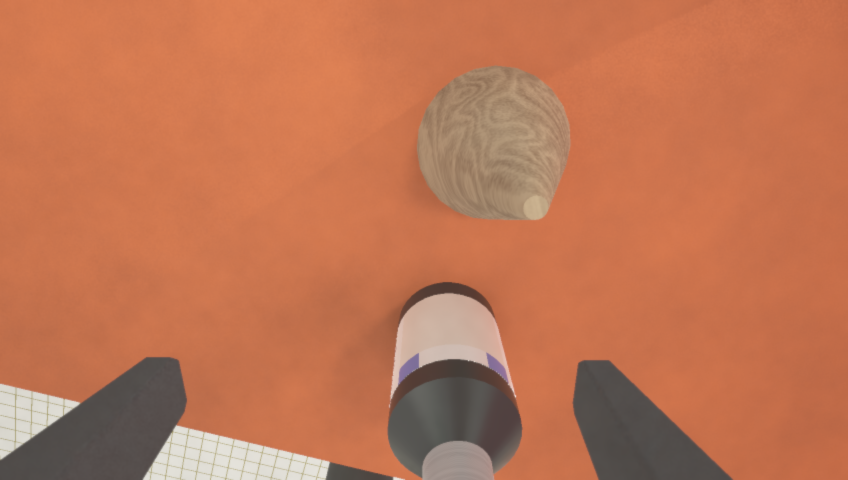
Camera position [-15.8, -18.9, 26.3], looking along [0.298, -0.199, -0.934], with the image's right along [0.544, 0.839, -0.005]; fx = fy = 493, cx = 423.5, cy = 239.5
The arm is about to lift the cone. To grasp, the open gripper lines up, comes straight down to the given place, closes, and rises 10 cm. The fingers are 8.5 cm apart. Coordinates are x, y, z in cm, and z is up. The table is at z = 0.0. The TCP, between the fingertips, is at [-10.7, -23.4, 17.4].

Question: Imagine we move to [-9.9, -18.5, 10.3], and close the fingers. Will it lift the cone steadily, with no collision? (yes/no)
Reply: yes

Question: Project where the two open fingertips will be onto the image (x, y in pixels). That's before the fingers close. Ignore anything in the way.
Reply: [404, 201] and [657, 203]
